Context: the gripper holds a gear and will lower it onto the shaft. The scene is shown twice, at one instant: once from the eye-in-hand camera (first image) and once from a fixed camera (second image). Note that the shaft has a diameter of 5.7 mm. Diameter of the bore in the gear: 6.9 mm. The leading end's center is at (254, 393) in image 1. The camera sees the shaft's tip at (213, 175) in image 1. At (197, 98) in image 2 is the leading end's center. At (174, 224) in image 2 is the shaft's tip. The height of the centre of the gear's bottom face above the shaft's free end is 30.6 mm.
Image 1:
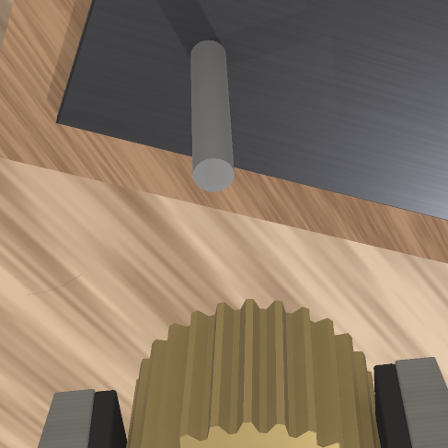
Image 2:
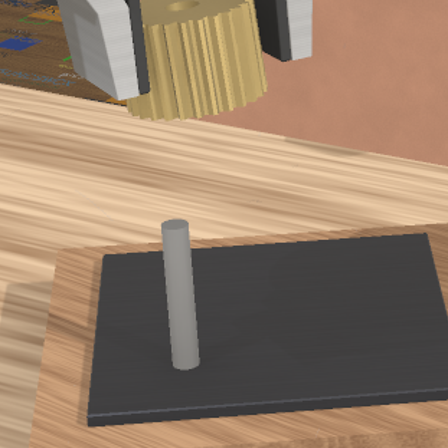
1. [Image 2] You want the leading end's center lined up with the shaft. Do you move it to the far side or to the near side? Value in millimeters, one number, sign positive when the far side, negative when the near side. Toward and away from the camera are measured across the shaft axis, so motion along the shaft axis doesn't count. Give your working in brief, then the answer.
Image 2: leading end at (197, 98), shaft at (174, 224)
Image 1: leading end at (254, 393), shaft at (213, 175)
Let g be the gap along the axis, d the offset away from image 2's camera, and s the offset to the right in image 2
s ≈ 6.7 mm
In image 2 it looks 24.9 mm out along the axis: 0.92 g + 0.39 d = 24.9
In image 1 it looks 26.2 mm out along the axis: 0.6 g - 0.76 d + 0.25 s = 26.2
Solving: g = 30.5 mm, d = -8.2 mm
So: +8.2
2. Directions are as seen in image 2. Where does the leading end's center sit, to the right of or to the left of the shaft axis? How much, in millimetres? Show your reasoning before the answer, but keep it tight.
Leading end at (197, 98), shaft at (174, 224)
Gap along the axis ≈ 30.6 mm
Pushed straight on, it lands at (208, 237)
Its miss has a component of 32.6 px right
Scale that way ≈ 4.87 px/mm
Offset = 32.6 / 4.87 = 6.7 mm
So: right, 6.7 mm
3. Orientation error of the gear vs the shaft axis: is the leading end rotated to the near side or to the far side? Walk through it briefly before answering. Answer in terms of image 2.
Leading end at (197, 98)
10 mm back along its center line: (189, 50)
If it were straight, that would be at (194, 50)
The difference has a component of 1.1 px to the far side
At about 1.6 px/mm, that's 1.1 / 1.6 = 0.7 mm
Its rear end leans asin(0.7 / 10) = 4° that way, so its leading end points to the near side
So: near side
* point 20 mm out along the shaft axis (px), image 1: (217, 272)
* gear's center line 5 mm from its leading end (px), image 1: (254, 424)
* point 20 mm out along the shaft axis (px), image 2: (167, 135)
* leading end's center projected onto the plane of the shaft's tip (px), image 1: (242, 230)
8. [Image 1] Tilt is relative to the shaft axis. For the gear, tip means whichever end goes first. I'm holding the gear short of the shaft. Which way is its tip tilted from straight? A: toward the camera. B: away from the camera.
B
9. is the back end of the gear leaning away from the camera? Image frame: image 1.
no
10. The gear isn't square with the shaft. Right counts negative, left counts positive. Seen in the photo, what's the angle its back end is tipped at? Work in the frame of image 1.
4°
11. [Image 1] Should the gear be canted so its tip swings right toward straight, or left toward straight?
Left
